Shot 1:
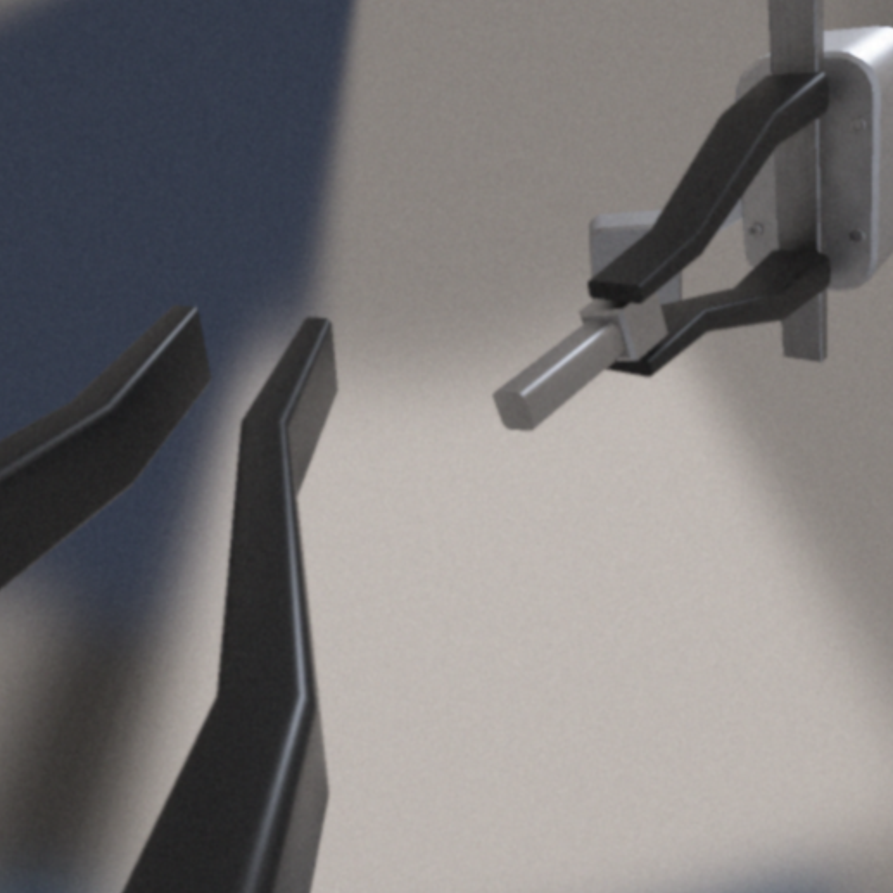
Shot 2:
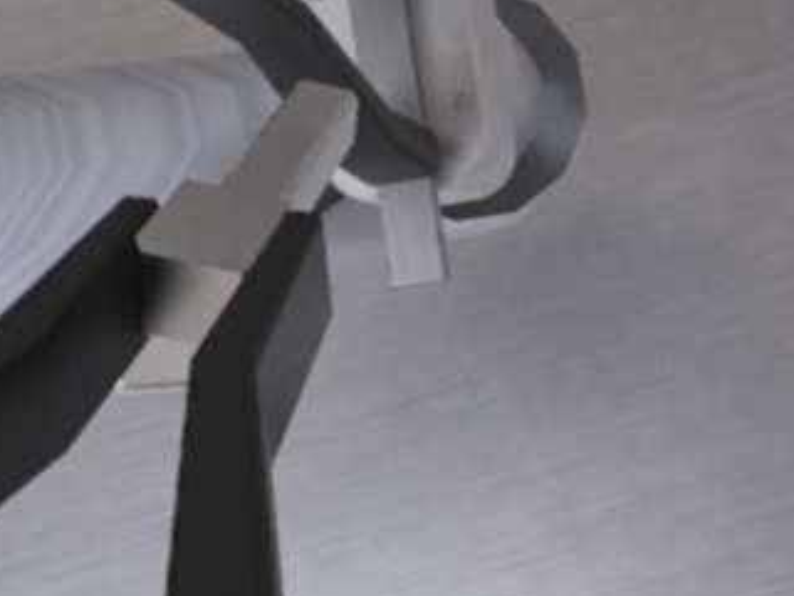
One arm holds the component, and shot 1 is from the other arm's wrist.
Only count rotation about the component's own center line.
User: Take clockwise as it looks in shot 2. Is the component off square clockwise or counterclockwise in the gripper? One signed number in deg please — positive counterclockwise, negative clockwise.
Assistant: -9
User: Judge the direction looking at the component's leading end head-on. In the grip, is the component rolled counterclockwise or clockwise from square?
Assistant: counterclockwise
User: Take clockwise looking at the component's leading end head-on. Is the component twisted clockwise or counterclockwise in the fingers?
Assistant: counterclockwise
